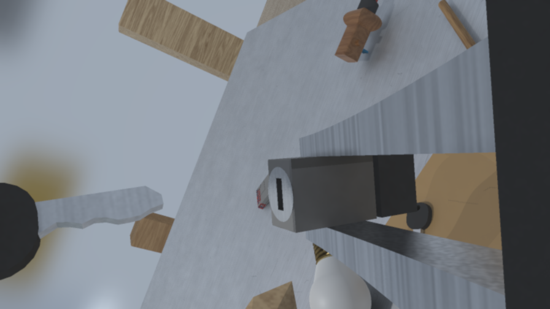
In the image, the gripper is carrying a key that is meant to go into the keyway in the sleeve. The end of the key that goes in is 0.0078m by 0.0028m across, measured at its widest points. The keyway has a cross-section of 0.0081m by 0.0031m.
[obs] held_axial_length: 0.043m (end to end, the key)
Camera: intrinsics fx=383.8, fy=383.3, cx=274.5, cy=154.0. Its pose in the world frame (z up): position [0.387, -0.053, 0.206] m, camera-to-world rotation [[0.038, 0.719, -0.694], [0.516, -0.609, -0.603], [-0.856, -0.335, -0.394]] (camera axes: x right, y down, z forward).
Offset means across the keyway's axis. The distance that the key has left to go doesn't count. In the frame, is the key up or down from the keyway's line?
It's up from the line in the frame.
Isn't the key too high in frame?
Yes
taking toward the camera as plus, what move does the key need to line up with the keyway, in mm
+3 mm
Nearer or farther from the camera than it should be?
farther
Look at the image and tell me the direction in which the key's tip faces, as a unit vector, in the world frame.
[-0.36, 0.26, -0.90]
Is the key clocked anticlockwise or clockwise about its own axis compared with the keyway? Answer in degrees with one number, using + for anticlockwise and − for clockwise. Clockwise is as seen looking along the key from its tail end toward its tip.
31
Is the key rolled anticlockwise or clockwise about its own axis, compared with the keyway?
Anticlockwise
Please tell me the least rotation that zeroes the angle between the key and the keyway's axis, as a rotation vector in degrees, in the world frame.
[-1, -3, 0]
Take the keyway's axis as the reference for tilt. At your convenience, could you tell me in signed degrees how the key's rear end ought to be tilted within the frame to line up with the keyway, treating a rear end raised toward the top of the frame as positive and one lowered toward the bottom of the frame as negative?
+3°
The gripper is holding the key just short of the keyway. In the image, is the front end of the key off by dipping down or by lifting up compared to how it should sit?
up
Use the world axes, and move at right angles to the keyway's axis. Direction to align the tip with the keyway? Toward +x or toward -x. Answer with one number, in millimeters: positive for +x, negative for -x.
3
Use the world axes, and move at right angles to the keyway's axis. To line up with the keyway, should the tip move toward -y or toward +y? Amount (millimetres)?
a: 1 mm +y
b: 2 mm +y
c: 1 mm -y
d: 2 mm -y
b
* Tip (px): (161, 201)
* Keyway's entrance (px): (279, 194)
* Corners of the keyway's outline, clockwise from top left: (276, 178), (281, 178), (283, 210), (278, 209)
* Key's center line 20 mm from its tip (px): (61, 218)
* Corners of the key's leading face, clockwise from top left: (161, 194), (163, 203), (162, 208), (160, 199)
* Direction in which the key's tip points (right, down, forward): [0.89, -0.12, 0.45]
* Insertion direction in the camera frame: [0.90, -0.07, 0.44]
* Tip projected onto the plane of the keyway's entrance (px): (274, 188)
